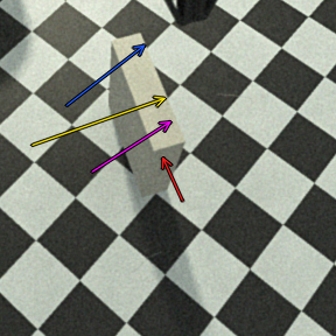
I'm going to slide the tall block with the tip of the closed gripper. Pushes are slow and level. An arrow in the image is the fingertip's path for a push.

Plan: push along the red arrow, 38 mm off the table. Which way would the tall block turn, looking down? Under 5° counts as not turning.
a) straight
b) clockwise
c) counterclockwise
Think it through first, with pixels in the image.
The push goes from [182, 200] to [163, 158].
In the image, it goes mostly up.
The center of mass is at [141, 120]. Projected to the push's height, it's at [142, 112].
The push's line passes through the center of mass.
Pushing up, through the center of mass, slides it with almost no turn.
Answer: a
